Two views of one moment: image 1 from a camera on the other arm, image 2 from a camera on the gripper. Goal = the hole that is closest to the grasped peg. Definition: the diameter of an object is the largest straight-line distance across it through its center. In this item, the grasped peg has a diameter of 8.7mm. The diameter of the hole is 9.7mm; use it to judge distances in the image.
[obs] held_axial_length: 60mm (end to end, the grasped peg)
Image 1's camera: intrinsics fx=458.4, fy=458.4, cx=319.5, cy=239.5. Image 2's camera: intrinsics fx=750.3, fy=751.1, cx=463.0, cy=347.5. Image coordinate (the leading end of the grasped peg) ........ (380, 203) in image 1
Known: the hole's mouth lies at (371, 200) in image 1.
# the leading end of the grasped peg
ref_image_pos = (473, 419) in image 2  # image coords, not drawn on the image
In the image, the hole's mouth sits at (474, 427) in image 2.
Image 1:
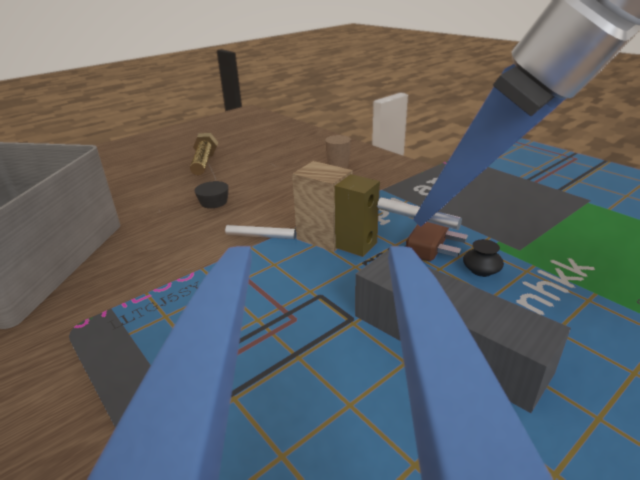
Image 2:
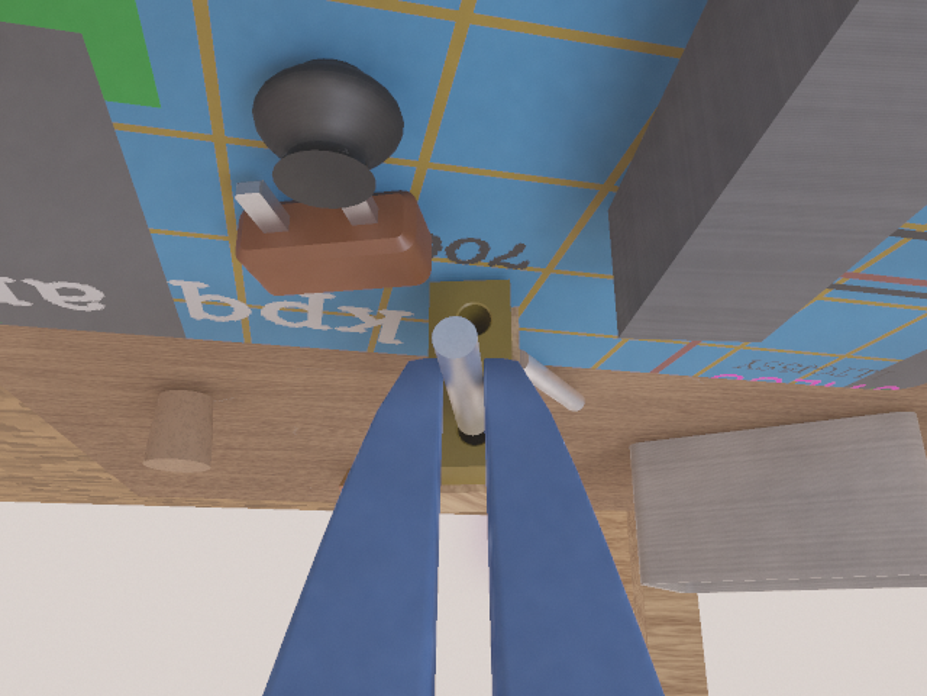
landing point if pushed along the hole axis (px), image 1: (371, 201)
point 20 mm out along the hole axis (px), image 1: (395, 207)
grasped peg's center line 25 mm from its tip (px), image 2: (466, 391)
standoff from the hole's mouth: 8 mm
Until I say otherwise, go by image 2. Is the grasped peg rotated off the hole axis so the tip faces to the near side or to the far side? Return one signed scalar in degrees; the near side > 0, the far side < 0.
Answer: 0
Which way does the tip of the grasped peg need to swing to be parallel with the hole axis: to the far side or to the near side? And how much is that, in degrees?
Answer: 0 degrees
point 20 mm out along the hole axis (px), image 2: (470, 406)
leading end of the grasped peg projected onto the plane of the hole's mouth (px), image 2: (474, 427)
